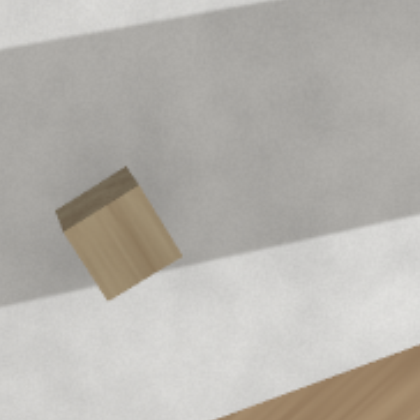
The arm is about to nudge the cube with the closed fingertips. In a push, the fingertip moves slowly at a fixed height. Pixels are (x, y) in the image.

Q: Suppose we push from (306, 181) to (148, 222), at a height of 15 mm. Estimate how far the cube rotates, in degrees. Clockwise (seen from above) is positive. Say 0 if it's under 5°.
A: 0
